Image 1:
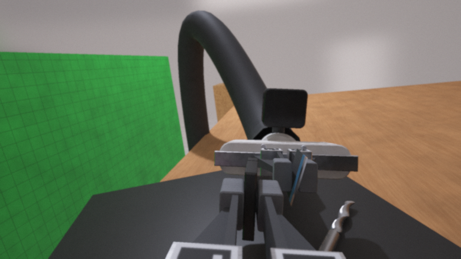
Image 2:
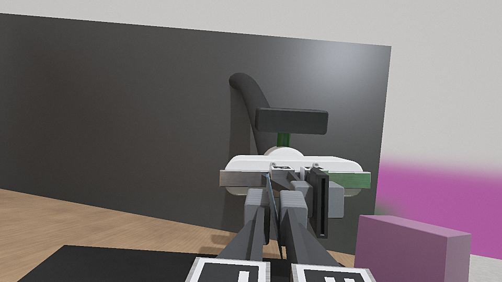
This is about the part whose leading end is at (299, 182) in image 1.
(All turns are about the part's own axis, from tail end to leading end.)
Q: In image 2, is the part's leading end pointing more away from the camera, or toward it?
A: Away
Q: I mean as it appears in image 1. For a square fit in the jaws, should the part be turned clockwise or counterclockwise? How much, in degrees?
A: Counterclockwise, 14°
